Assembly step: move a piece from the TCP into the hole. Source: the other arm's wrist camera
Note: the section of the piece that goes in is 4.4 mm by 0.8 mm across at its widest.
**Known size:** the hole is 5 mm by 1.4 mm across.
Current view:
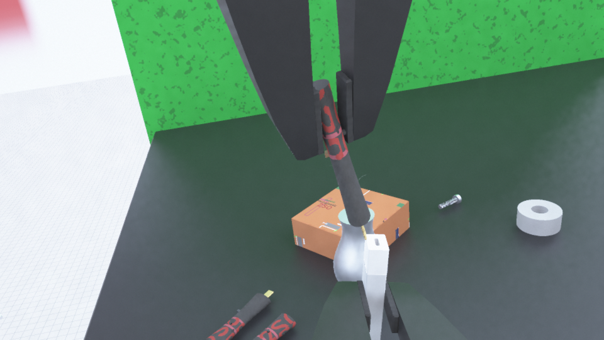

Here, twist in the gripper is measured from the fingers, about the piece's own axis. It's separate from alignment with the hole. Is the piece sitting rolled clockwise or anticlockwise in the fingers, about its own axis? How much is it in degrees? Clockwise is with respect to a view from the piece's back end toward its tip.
Can't tell exactly from this view: probably between 47.0° clockwise and 11.0° clockwise. A closer look or another angle would help.
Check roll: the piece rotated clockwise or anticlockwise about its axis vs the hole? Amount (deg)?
Can't tell exactly from this view: probably between 20.0° clockwise and 16.0° anticlockwise. A closer look or another angle would help.
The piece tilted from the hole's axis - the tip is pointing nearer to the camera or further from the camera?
Further
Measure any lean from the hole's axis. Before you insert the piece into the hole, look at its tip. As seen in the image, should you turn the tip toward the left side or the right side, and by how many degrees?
The left side, 18.7 degrees
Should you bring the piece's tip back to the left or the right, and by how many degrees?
The left, 18.7°
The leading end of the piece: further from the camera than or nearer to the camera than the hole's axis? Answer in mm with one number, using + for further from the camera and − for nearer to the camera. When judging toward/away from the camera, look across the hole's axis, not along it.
2.2
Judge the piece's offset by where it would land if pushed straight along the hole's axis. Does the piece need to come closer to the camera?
Yes.
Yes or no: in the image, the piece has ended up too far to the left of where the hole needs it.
Yes
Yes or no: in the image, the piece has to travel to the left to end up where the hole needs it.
No
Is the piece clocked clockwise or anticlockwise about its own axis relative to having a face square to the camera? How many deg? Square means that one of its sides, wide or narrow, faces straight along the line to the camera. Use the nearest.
Unclear from this view: somewhere between 16.0° clockwise and 20.0° anticlockwise. A closer look or another angle would help.
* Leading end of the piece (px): [365, 236]
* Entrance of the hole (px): [376, 241]
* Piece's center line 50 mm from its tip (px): [322, 102]
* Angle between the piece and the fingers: 24.5°
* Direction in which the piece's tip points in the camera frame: [0.31, 0.87, 0.38]
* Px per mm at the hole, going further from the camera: 1.5
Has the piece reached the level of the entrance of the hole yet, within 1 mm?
Yes
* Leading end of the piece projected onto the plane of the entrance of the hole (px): [365, 237]
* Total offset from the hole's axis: 4.5 mm
